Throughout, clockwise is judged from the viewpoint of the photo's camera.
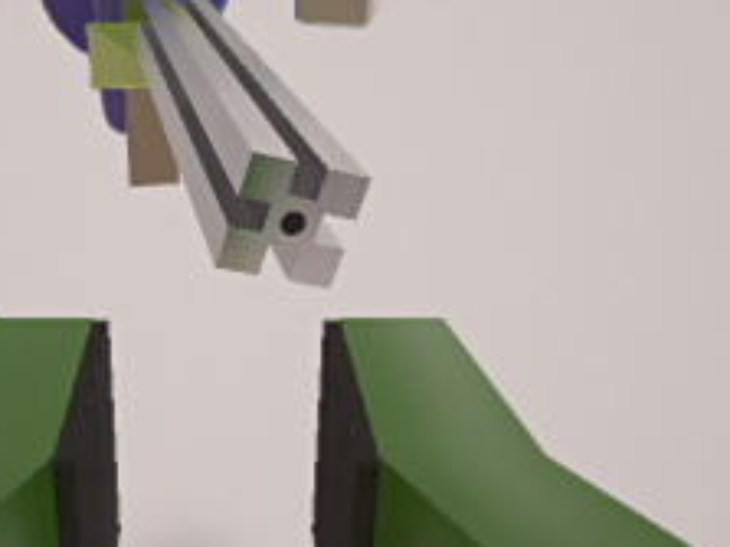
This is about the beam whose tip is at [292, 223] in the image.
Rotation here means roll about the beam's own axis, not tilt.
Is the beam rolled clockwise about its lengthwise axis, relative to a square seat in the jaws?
Yes
